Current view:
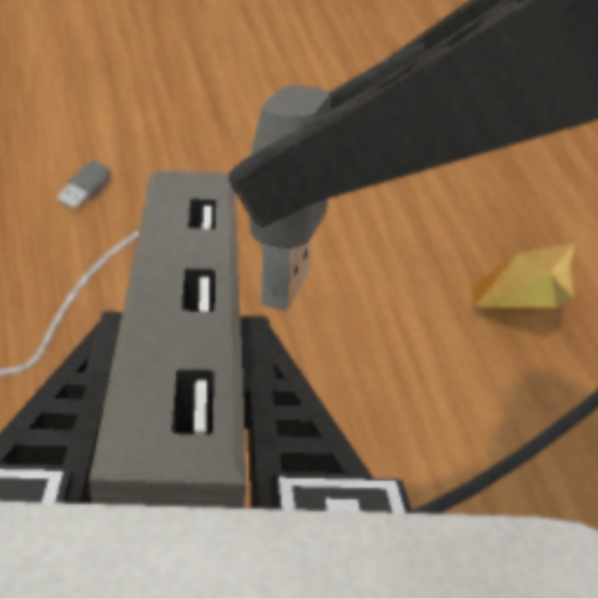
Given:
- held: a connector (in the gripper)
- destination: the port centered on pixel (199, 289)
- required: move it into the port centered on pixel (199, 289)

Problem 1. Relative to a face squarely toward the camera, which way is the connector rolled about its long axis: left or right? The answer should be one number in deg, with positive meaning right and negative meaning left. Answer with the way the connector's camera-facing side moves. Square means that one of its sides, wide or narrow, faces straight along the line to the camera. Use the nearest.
-15
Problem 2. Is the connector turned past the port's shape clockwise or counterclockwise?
clockwise
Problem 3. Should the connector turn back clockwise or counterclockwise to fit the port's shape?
counterclockwise
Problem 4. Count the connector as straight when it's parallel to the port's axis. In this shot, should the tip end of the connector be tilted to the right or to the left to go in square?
It should be tilted to the left.
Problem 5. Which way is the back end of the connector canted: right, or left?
It's canted left.
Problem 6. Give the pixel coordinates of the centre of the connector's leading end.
[285, 289]
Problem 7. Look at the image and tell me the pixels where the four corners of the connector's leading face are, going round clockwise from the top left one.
[283, 268], [309, 273], [287, 311], [260, 305]
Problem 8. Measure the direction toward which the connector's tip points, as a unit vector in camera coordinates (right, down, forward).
[0.01, 0.84, 0.53]
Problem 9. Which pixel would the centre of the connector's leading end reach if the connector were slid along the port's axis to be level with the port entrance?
[285, 291]
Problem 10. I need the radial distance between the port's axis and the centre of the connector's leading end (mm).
14.0
